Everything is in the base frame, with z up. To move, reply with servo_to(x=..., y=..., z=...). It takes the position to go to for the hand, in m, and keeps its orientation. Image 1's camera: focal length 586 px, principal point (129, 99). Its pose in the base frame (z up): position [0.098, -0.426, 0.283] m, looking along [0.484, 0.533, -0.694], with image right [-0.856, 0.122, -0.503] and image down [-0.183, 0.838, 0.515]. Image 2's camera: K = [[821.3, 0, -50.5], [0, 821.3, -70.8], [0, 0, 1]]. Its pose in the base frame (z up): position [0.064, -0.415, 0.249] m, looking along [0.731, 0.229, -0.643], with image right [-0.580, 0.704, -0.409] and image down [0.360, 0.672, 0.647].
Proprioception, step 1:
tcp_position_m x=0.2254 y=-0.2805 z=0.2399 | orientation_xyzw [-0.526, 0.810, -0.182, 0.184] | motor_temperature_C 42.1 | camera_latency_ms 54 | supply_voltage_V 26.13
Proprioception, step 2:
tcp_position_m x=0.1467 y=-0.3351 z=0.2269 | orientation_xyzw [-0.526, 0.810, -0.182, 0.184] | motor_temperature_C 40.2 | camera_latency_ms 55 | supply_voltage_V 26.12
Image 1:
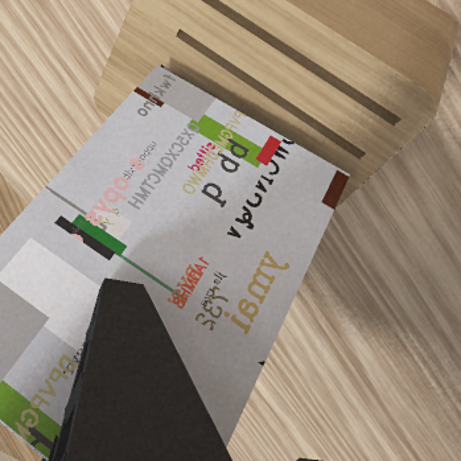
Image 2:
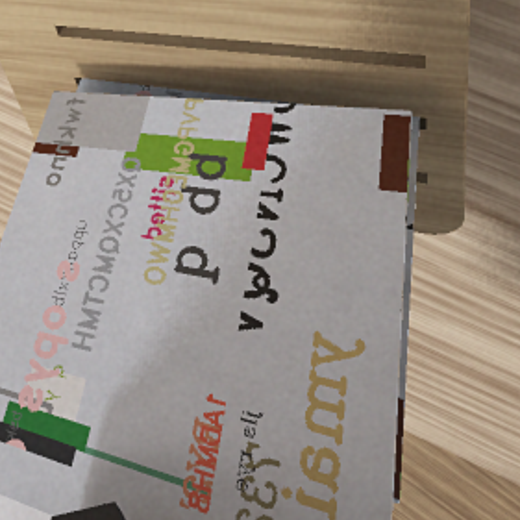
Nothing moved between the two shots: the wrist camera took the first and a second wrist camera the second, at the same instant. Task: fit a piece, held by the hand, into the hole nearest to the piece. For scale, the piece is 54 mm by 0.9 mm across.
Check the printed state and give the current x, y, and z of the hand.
x=0.1467 y=-0.3351 z=0.2269

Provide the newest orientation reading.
[-0.526, 0.810, -0.182, 0.184]
